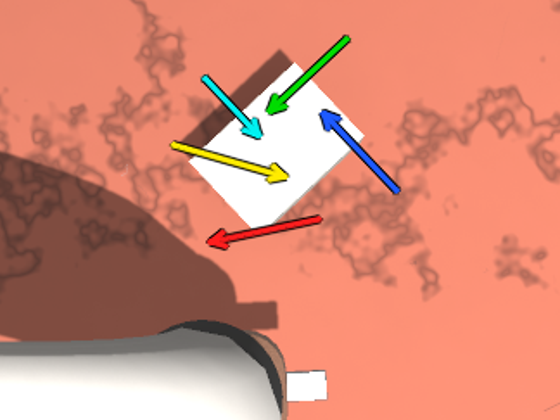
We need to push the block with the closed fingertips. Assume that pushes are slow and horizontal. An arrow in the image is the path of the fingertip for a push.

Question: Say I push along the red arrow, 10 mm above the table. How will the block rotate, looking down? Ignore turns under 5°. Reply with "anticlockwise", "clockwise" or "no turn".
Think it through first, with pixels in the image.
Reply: The push goes from [318, 219] to [210, 242].
In the image, it goes mostly left.
The center of mass is at [278, 151].
The push's line passes below the center of mass.
Pushing left, below the center of mass, turns it clockwise.
Answer: clockwise
